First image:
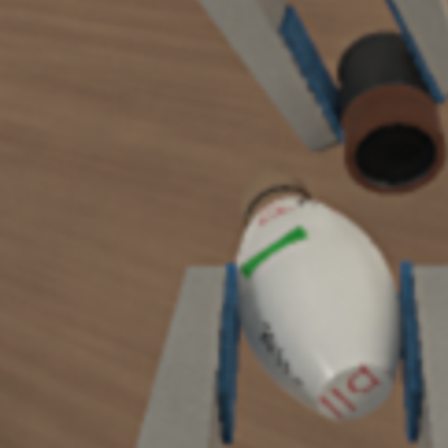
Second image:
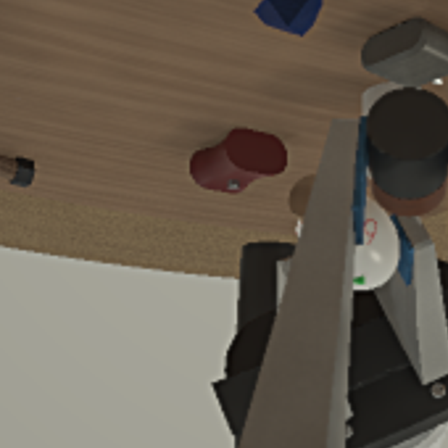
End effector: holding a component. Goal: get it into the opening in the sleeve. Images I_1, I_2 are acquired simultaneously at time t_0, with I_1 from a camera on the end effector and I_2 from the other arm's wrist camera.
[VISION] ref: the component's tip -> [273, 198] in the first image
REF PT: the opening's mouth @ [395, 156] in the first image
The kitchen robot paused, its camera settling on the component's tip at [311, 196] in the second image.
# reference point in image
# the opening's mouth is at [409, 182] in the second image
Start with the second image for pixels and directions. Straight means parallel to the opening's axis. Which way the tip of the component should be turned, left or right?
It should be turned to the right.
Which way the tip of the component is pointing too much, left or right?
It points too much to the left.
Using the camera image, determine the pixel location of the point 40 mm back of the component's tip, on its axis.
[367, 261]
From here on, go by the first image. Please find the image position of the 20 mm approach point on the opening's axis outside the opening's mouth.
[408, 244]
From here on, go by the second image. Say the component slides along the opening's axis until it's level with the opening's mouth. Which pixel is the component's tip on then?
[310, 192]
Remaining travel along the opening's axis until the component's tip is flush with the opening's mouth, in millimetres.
2 mm
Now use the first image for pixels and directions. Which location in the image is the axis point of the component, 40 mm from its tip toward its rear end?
[344, 368]
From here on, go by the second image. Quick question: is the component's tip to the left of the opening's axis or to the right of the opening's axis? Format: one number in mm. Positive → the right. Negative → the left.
-21
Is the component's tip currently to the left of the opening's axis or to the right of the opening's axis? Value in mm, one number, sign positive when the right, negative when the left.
-21
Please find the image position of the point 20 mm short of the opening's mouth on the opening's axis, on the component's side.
[408, 221]
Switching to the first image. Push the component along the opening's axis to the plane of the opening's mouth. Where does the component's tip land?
[272, 190]
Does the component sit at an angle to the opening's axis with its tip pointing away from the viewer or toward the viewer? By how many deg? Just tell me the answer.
away, 5 deg
